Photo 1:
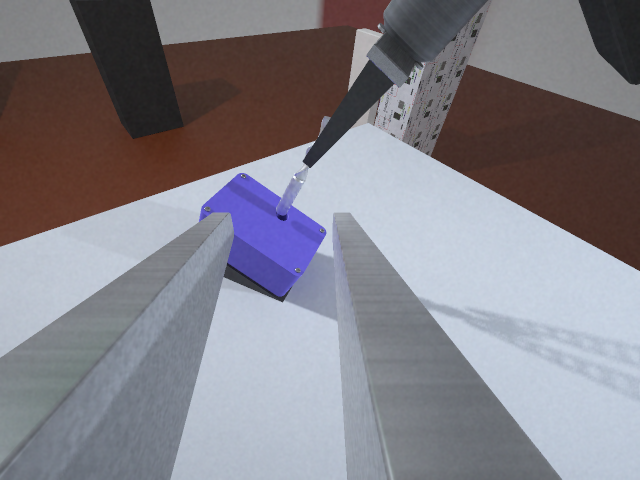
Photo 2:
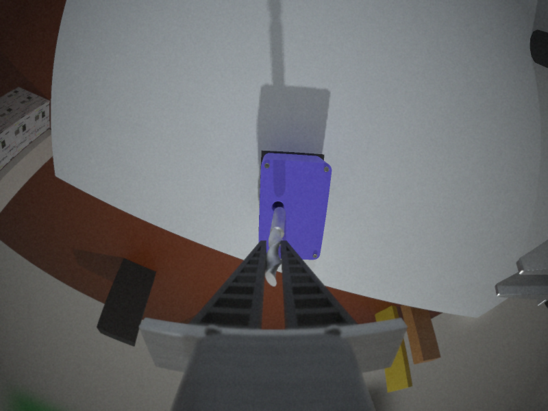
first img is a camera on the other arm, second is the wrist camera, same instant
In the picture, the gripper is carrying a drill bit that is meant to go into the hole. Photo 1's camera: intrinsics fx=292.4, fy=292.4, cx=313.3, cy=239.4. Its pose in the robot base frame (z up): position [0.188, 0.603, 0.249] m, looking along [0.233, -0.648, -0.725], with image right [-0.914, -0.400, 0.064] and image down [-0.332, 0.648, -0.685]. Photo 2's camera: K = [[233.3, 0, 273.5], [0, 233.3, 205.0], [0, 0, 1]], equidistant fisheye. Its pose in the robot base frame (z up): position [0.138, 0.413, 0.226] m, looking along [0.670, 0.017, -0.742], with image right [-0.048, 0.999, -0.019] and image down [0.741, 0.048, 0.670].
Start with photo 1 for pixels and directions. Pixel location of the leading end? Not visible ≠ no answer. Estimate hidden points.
(281,211)
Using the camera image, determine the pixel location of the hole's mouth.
(282,215)
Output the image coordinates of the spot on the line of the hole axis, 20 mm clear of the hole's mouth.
(289,202)
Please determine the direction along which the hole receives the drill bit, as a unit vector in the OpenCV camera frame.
[-0.40, 0.51, 0.76]
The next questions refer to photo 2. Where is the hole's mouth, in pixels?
(278,207)
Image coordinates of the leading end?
(279,212)
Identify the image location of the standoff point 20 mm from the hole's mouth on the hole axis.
(278,215)
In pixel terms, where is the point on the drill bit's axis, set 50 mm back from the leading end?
(276,237)
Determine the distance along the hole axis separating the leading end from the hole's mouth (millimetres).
5.2 mm
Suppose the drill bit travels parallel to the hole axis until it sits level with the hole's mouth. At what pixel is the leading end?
(279,210)
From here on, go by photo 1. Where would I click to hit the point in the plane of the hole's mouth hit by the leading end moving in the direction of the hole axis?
(279,214)
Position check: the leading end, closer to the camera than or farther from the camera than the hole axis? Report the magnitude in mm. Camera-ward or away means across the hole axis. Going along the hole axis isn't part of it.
closer, 1.3 mm
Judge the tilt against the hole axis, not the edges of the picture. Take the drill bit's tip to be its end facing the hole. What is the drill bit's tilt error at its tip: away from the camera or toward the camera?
The tip is off by 4° toward the camera.
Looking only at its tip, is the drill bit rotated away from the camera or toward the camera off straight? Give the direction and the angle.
Toward the camera, 4°
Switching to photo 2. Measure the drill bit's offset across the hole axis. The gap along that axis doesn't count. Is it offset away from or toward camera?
Away
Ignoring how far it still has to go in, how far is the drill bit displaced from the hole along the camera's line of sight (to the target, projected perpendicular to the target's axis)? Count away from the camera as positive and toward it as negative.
+3.1 mm
